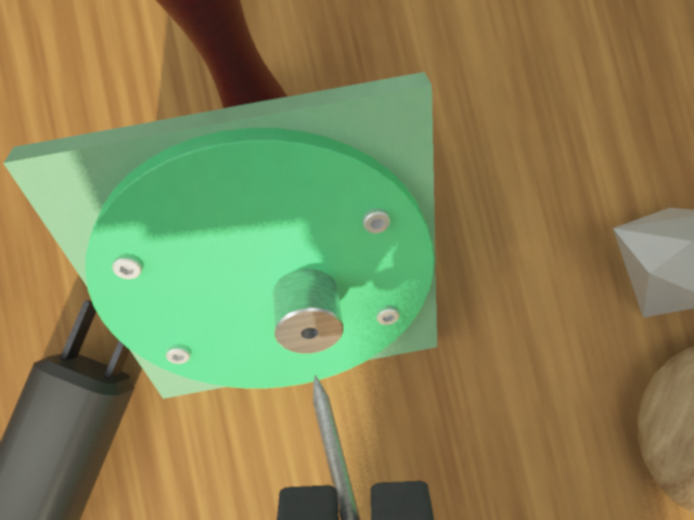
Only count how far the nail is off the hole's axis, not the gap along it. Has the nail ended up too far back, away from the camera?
No
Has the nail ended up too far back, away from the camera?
No
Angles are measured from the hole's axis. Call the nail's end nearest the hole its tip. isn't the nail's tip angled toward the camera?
yes
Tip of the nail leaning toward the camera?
Yes
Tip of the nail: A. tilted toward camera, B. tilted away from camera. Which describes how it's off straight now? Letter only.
A
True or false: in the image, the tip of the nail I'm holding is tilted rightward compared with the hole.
False
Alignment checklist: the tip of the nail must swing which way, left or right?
right
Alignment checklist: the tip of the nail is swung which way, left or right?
left
